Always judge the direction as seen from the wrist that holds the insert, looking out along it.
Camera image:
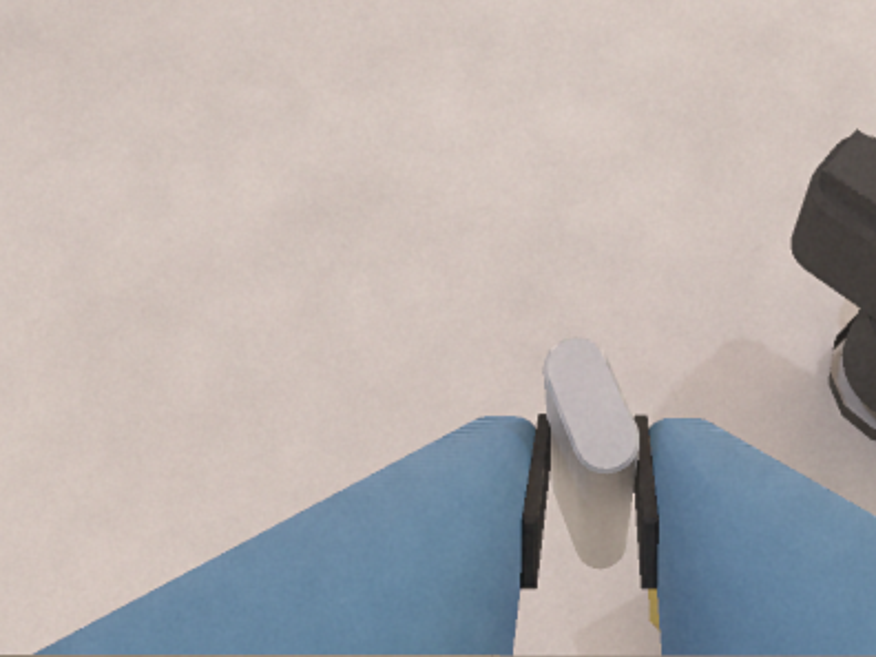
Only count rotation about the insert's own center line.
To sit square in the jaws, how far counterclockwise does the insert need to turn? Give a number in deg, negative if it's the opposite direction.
-24
